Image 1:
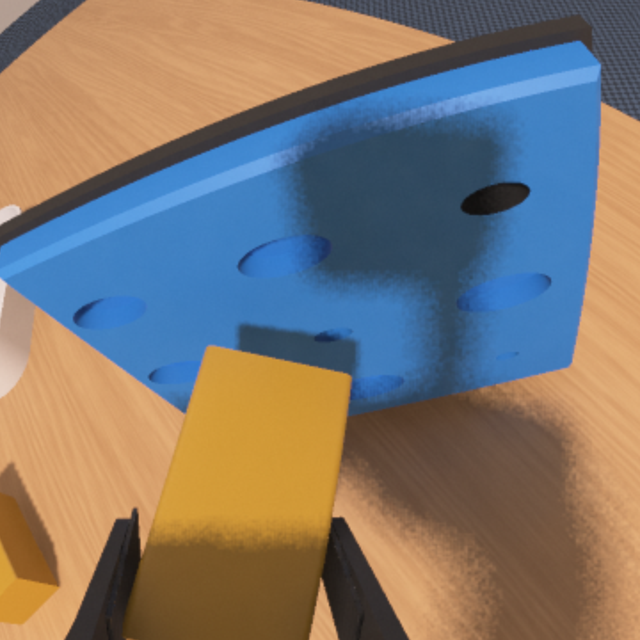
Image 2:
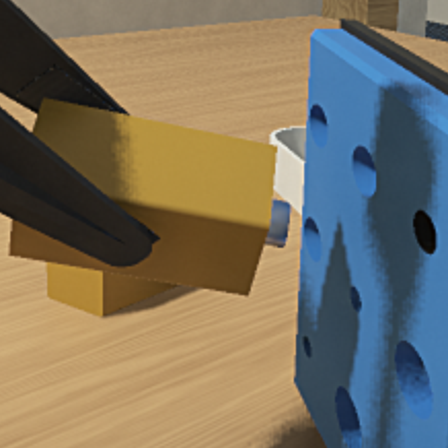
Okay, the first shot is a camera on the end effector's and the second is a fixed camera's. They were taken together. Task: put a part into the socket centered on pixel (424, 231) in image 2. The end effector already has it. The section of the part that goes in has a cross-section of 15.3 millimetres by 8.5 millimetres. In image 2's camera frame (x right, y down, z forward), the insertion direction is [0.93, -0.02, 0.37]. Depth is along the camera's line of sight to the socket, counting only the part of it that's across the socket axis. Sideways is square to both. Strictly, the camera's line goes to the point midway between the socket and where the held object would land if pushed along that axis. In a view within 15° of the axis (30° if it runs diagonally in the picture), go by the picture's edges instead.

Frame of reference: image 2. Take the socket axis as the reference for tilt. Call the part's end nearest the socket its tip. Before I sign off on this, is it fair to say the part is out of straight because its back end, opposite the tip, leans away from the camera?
Yes
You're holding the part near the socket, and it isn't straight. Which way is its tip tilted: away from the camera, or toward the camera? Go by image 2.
toward
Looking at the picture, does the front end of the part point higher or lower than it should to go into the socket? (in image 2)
lower
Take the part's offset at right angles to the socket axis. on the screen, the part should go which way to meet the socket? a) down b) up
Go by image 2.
a
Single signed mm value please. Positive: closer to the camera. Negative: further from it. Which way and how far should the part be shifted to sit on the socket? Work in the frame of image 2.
59.9
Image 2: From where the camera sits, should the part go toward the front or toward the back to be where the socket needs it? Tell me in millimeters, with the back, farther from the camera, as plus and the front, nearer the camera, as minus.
-59.9 mm
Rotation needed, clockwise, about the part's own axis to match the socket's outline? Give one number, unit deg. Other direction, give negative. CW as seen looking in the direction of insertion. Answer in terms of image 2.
-28
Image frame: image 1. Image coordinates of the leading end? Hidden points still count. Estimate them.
[277, 370]
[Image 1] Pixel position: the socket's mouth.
[495, 199]
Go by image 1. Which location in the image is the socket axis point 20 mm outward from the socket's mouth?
[526, 275]
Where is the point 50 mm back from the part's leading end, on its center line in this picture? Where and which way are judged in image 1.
[229, 581]
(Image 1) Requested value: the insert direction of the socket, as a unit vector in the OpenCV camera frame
[0.01, -0.88, 0.47]
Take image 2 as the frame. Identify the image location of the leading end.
[286, 224]
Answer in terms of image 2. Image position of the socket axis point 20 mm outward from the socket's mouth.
[338, 235]
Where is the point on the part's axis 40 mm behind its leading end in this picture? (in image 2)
[134, 196]
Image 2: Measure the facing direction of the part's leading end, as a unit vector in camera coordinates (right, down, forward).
[0.95, 0.20, 0.25]
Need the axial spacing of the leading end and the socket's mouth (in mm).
17.5 mm
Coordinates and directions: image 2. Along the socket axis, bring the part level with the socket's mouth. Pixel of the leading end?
[349, 222]
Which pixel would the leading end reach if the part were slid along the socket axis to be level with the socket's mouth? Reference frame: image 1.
[274, 308]
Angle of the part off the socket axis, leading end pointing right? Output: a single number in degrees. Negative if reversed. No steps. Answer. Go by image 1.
11
